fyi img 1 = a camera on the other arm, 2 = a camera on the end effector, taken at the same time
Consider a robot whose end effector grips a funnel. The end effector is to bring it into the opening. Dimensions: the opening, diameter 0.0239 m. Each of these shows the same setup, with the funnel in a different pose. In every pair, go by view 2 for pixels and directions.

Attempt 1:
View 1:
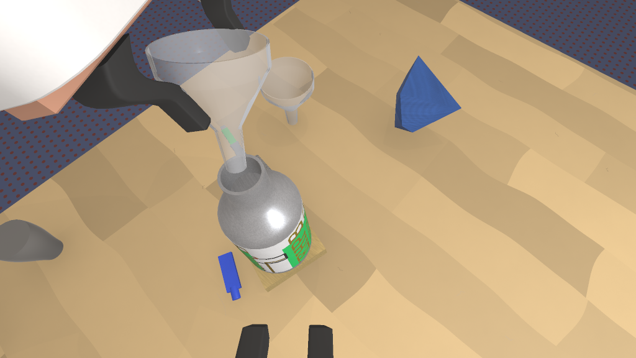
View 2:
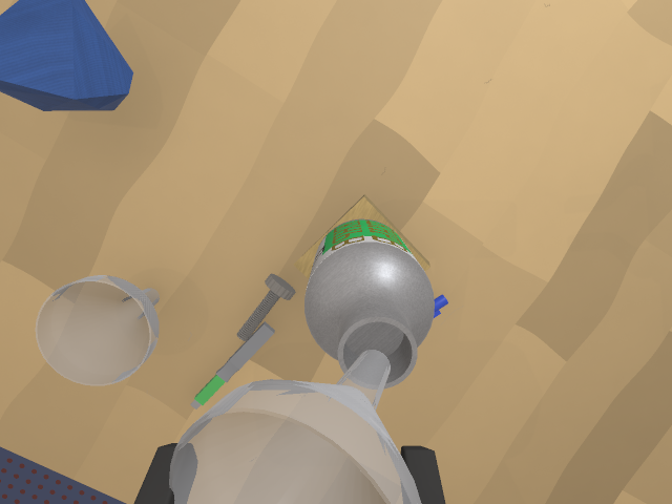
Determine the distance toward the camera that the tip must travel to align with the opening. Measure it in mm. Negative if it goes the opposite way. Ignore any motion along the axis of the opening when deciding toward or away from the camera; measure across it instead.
1
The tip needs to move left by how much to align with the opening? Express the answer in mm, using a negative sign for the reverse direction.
-2
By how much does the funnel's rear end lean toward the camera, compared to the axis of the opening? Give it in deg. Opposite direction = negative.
4
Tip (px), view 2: (374, 365)
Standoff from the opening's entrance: 4 mm

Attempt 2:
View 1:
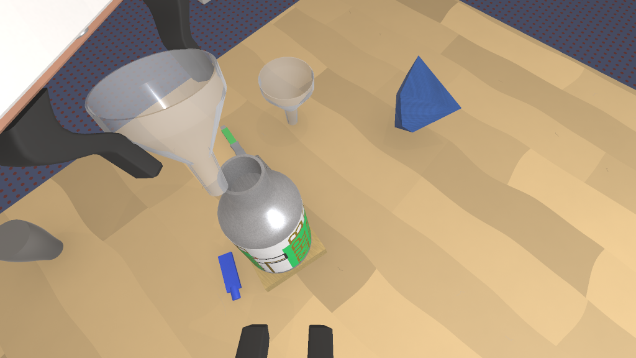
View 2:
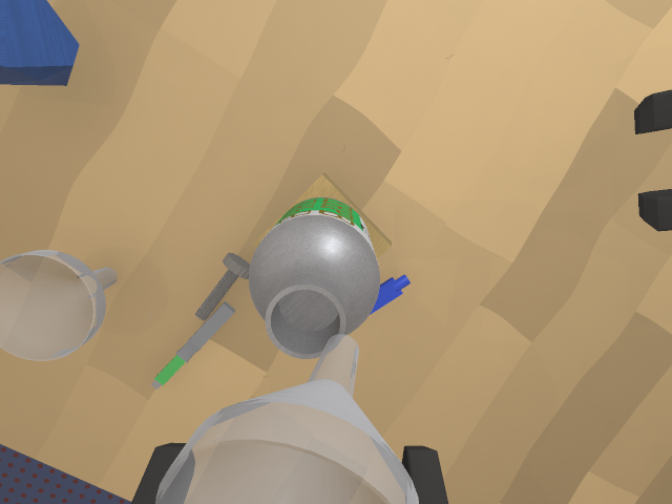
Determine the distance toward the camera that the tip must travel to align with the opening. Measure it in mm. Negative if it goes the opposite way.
7
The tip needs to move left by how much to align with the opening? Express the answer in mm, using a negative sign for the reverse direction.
13
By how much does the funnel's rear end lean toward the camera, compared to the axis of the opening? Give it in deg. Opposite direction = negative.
-6
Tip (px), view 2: (342, 348)
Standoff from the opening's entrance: 3 mm

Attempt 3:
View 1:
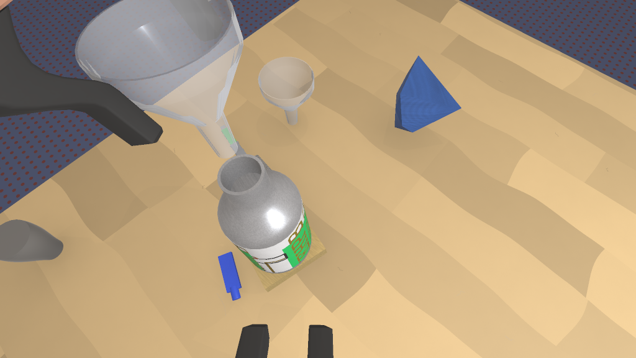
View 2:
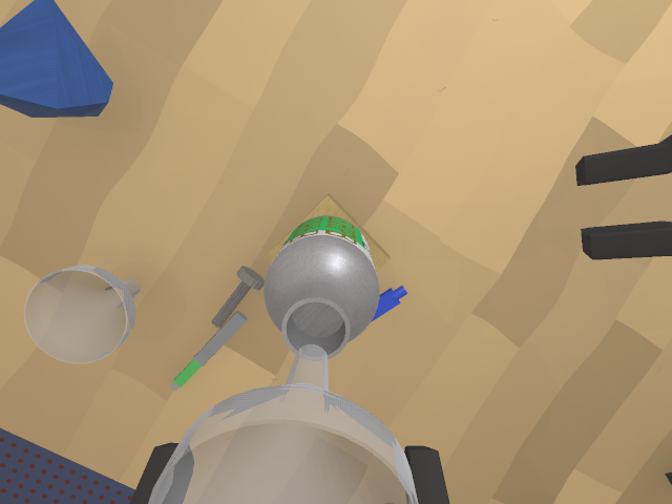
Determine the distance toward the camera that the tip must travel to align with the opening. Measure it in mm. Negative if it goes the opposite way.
0
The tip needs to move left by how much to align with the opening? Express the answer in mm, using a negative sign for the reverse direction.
0
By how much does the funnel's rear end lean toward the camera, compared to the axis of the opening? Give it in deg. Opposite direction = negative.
0
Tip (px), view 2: (311, 359)
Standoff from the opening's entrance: 24 mm
